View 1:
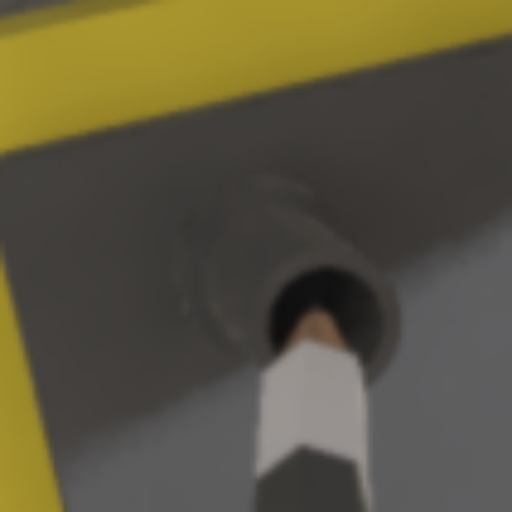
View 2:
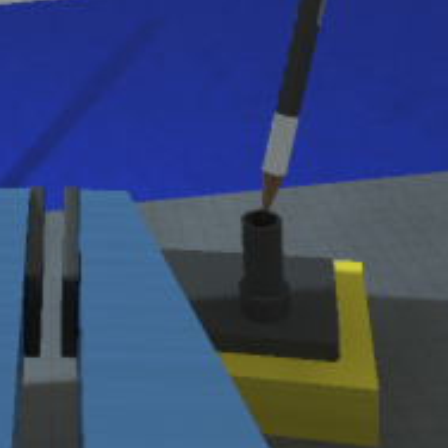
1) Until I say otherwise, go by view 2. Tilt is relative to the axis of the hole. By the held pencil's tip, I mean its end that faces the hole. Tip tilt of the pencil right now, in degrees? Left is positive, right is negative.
+13.6°

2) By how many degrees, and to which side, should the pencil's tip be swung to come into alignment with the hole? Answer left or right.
13.6 degrees, right

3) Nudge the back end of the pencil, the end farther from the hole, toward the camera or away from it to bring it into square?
Toward the camera

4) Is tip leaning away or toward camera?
toward

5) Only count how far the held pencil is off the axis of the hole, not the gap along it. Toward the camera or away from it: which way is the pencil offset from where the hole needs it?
Toward
